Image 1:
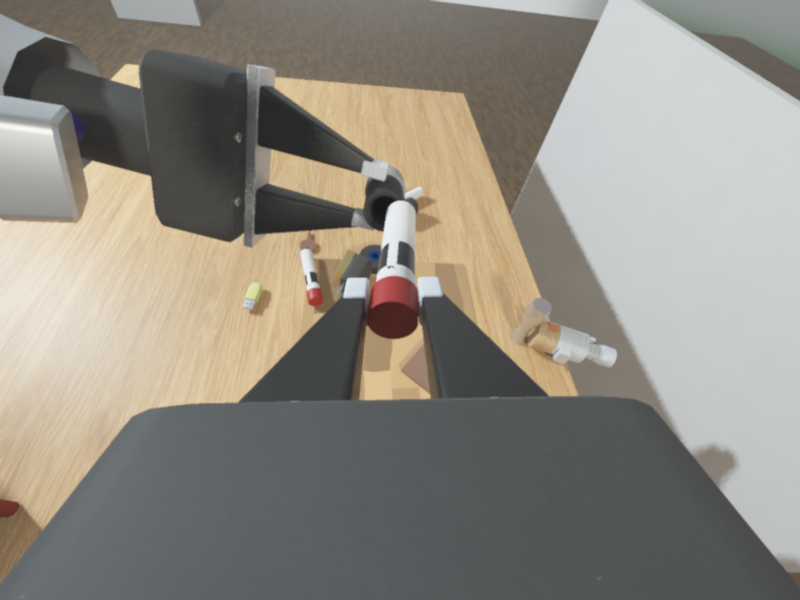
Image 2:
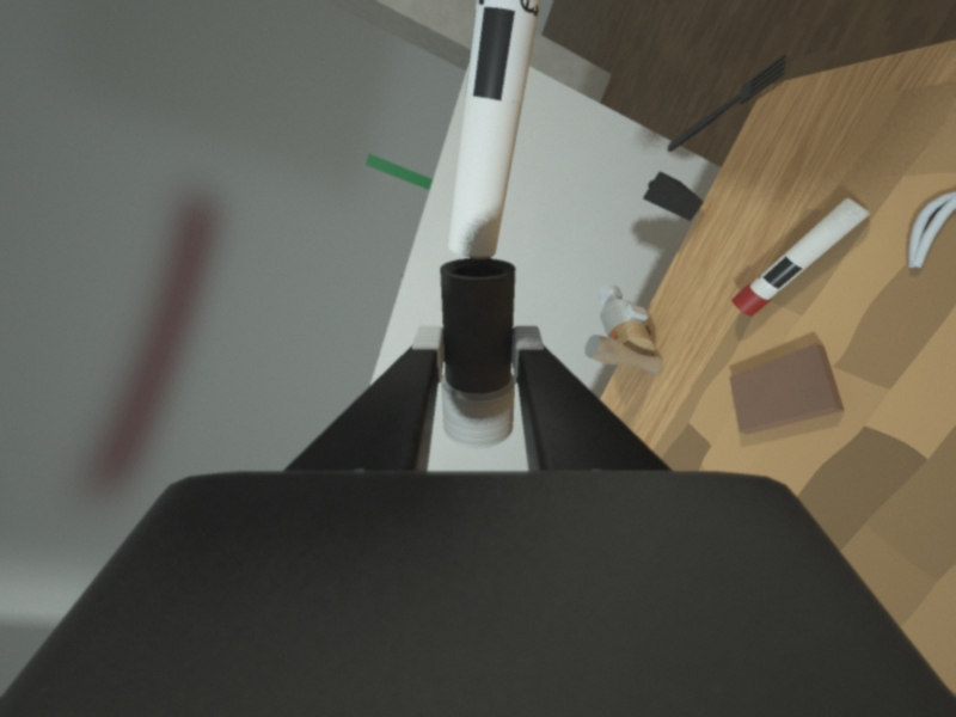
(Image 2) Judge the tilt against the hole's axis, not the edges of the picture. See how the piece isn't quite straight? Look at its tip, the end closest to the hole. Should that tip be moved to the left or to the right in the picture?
Right

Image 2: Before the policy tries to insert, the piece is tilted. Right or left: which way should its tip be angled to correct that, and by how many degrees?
Right, 9 degrees

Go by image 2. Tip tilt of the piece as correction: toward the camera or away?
As correction, the tip should be tilted 2° toward the camera.

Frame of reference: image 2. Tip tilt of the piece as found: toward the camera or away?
As found, the tip is tilted 2° away from the camera.

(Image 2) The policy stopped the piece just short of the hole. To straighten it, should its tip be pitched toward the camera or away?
Its tip should be pitched toward the camera.

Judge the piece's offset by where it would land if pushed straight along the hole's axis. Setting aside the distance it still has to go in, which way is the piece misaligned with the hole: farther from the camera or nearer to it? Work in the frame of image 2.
Farther

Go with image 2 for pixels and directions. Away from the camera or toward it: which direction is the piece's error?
Away from the camera.

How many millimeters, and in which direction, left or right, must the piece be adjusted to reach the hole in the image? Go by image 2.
2 mm, right

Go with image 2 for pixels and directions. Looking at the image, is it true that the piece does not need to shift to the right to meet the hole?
No

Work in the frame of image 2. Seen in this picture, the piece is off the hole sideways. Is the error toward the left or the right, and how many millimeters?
Toward the left, 2 mm
